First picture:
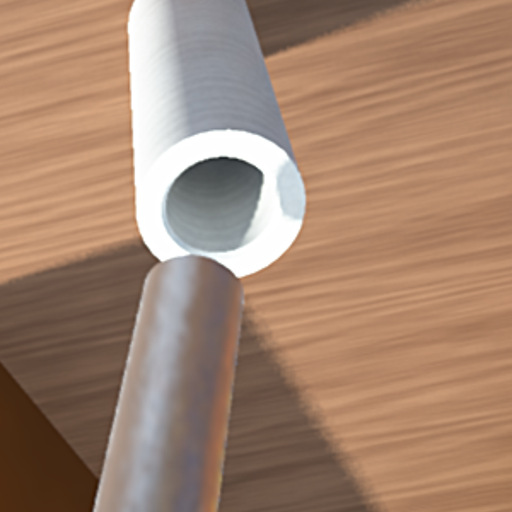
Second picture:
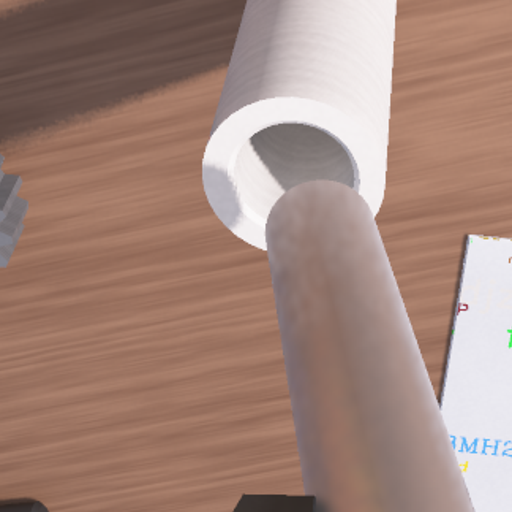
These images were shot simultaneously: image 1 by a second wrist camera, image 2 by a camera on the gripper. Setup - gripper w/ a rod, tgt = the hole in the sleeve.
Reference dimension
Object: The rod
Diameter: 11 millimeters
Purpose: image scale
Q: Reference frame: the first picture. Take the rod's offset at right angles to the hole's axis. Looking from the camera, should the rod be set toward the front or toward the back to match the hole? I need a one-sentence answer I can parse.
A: It should be set toward the front.

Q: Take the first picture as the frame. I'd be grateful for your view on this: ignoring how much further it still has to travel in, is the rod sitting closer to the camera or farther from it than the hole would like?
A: farther

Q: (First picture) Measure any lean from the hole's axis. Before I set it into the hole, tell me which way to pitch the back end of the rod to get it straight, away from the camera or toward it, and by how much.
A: Toward the camera by 8°

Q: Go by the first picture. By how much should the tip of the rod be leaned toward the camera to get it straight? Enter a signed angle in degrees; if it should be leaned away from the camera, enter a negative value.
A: -8°

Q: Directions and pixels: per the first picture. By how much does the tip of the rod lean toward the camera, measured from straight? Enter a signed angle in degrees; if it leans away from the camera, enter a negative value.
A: 8°

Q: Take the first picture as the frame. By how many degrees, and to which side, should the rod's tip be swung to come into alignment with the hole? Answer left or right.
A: 11 degrees, left

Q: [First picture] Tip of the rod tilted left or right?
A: Right

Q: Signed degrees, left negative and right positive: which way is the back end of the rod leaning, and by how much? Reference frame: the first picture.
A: -11°

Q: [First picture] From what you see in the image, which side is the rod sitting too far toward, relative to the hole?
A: The left

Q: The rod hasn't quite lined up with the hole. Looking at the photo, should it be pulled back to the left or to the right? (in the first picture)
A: It should be pulled back to the right.

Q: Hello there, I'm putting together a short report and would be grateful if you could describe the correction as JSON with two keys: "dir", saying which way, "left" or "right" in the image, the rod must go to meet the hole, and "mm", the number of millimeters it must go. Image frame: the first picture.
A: {"dir": "right", "mm": 4.1}
